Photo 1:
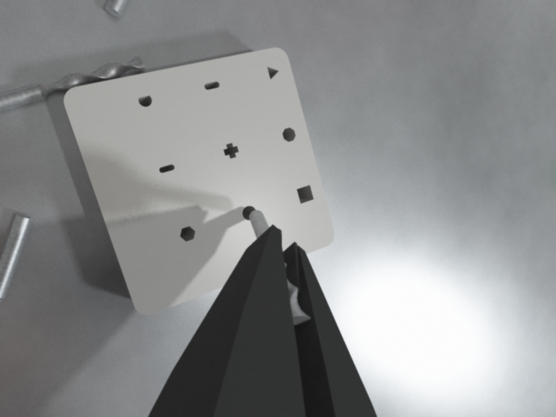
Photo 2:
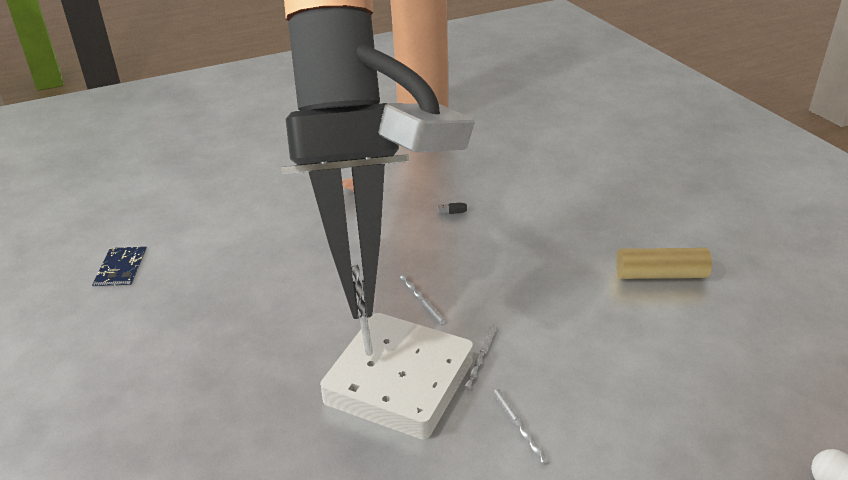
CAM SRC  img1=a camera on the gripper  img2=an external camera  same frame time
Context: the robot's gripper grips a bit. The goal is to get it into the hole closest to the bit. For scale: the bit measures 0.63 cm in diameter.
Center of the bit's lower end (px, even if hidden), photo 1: (256, 216)
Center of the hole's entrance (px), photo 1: (249, 213)
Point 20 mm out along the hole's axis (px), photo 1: (264, 215)
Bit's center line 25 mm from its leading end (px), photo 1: (265, 239)
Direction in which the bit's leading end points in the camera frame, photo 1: [-0.19, -0.33, 0.92]
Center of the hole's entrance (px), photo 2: (371, 363)
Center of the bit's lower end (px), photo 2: (369, 354)
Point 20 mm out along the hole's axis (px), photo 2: (369, 346)
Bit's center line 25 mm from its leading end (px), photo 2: (364, 326)
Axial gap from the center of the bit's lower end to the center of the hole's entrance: 10.1 mm
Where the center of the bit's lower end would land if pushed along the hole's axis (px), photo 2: (370, 363)
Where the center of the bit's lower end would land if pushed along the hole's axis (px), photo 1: (249, 215)
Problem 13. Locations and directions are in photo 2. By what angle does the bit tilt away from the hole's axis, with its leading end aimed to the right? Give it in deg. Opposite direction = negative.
4
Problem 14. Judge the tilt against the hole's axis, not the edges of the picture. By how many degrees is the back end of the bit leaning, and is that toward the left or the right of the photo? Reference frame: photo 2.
4°, toward the left.
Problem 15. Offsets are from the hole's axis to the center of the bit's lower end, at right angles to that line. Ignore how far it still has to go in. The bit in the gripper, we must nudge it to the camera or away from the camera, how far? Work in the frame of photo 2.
To the camera, 0.8 mm.
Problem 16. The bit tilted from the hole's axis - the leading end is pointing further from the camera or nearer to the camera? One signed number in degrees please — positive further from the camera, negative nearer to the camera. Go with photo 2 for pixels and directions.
-19
